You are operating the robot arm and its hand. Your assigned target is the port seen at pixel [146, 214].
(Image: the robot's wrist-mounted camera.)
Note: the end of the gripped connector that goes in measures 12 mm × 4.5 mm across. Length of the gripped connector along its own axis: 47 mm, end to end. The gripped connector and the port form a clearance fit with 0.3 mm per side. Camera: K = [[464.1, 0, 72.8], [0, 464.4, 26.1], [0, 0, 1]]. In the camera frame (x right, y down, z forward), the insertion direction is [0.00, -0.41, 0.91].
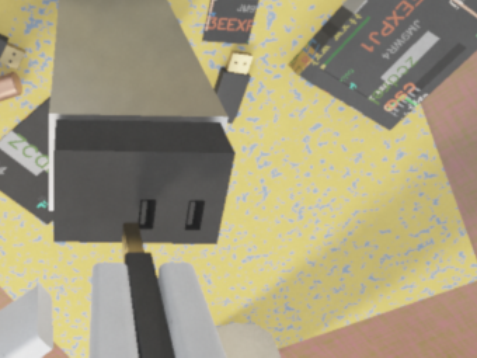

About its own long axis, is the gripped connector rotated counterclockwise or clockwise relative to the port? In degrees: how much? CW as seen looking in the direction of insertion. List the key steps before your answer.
Across its tip, its midline runs from (122, 237) to (137, 236)
Matched to the port, that would run from (122, 237) to (137, 237)
So it's rolled about 1° counterclockwise
Answer: 1 degree counterclockwise

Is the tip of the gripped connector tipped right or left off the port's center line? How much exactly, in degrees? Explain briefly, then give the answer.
Tip at (129, 237)
30 mm back along its center line: (148, 339)
If it were straight, that would be at (143, 340)
The difference has a component of 5.3 px right
At about 4.2 px/mm, that's 5.3 / 4.2 = 1.3 mm
Its rear end leans asin(1.3 / 30) = 2° that way, so its tip points left
Answer: 2 degrees left

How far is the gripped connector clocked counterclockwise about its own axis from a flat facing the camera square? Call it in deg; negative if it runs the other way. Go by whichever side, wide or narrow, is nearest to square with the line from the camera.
-10

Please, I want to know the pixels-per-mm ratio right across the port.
3.2

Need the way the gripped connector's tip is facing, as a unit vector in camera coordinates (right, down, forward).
[-0.04, -0.39, 0.92]

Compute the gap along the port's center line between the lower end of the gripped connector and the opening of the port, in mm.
8.4

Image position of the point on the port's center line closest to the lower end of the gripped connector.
(151, 236)

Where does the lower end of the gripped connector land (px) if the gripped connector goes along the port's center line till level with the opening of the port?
(126, 215)

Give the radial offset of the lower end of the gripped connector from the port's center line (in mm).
6.3
